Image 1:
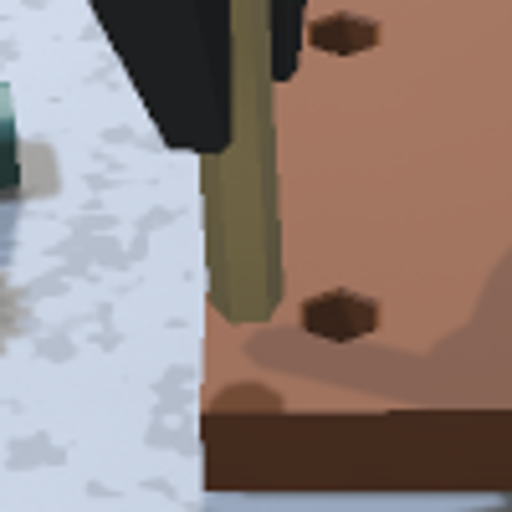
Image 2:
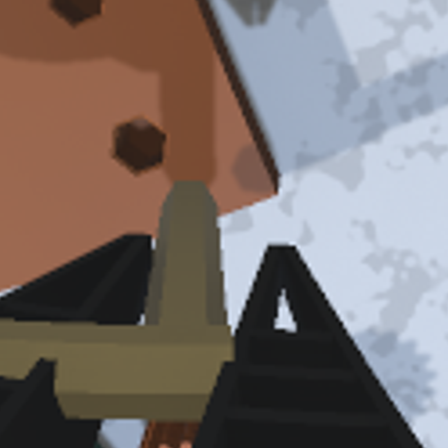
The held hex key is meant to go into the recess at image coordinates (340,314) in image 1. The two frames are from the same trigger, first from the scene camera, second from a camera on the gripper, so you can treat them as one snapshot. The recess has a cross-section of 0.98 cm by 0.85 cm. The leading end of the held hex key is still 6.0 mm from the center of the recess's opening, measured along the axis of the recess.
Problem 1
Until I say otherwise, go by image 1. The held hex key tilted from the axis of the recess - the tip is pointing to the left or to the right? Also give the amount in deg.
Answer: Right, 0.7 degrees
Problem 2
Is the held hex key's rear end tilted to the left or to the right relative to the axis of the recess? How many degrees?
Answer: Left, 0.7 degrees
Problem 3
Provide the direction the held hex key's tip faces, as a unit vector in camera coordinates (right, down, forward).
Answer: [0.08, 0.79, 0.61]
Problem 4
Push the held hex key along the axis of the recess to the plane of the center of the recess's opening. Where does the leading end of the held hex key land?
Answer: (248, 343)
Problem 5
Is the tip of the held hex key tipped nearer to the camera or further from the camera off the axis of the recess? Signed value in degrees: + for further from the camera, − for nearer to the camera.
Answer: 8.5
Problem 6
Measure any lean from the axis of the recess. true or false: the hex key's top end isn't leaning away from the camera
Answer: true
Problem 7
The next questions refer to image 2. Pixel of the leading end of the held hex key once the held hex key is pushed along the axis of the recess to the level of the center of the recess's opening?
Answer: (195, 193)
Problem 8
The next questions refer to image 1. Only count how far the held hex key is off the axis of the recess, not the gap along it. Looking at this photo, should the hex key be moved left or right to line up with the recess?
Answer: It should be moved right.
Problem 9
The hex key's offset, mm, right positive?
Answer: -11 mm
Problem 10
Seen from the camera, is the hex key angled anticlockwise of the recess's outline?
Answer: No
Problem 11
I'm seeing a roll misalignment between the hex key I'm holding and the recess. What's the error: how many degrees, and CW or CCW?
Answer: 23.1° CW
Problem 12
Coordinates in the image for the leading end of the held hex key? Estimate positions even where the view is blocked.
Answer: (246, 302)
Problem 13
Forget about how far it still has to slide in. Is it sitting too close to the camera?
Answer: Yes
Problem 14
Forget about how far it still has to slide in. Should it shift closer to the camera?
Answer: No
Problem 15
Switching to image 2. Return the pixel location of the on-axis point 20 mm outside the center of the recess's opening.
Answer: (111, 177)
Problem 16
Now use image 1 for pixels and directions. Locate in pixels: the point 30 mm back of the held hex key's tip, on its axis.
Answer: (235, 116)
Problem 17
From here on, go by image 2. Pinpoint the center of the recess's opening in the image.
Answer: (139, 145)
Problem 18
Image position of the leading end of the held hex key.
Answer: (189, 203)
